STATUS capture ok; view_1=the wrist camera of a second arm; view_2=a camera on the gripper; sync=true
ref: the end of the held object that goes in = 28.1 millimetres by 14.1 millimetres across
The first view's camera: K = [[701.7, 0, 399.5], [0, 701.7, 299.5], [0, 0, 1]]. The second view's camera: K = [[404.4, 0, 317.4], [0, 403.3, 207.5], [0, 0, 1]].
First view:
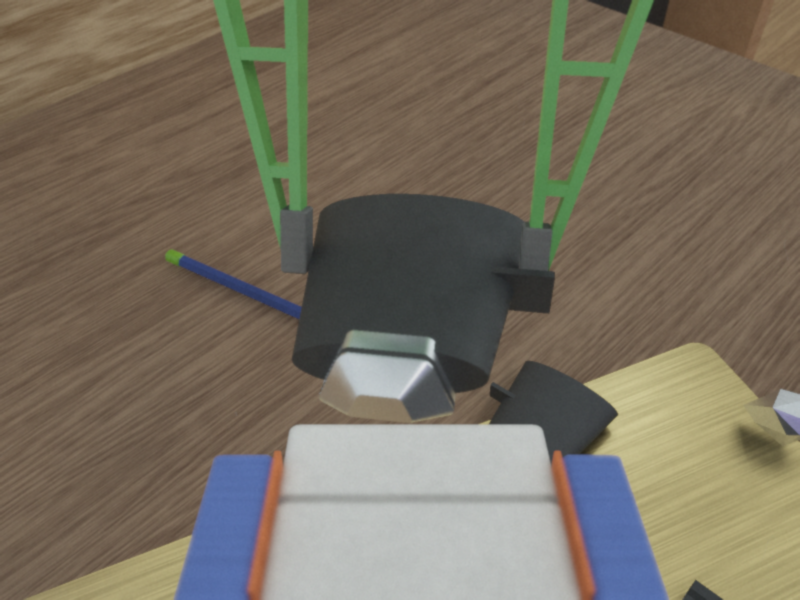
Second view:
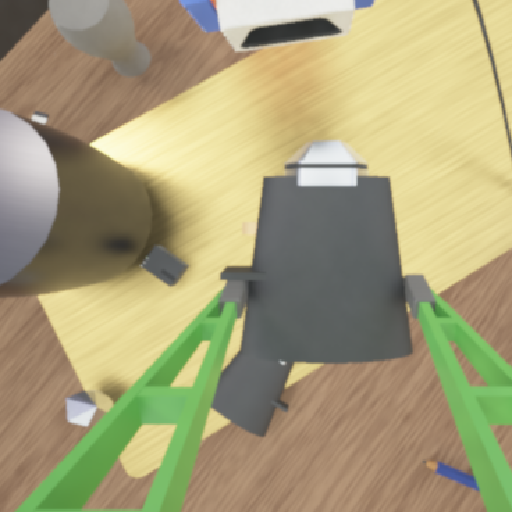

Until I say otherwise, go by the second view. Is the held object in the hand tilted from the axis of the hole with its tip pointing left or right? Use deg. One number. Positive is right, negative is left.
8
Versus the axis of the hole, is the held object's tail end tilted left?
Yes
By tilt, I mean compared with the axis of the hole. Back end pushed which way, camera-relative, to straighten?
Away from the camera.
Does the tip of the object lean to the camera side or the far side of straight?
It leans to the far side, by 2°.
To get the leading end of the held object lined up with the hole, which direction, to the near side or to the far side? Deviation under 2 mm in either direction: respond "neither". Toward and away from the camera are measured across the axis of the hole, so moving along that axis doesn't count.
Near side
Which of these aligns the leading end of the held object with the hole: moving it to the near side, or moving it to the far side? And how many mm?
Near side, 15.6 mm
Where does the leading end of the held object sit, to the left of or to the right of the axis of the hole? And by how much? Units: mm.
Right, 6.1 mm
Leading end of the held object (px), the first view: [379, 408]
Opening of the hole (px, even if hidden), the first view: [415, 474]
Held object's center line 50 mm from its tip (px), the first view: [413, 265]
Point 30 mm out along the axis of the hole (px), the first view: [412, 345]
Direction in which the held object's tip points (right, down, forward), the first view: [-0.15, 0.59, -0.79]
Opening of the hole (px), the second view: [290, 32]
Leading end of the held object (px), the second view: [326, 141]
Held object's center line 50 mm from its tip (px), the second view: [326, 293]
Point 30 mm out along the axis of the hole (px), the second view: [306, 140]
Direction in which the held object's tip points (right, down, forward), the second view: [0.00, -1.00, -0.06]
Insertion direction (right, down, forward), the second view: [-0.15, -0.98, -0.10]
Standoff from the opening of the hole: 30.2 mm
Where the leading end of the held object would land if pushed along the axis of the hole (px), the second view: [312, 46]
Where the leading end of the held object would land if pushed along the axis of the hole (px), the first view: [374, 541]
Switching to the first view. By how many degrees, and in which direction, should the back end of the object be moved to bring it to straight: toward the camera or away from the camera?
2°, away from the camera
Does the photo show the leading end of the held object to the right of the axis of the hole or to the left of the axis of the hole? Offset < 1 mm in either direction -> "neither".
Left
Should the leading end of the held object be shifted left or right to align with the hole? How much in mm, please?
Right, 6.1 mm
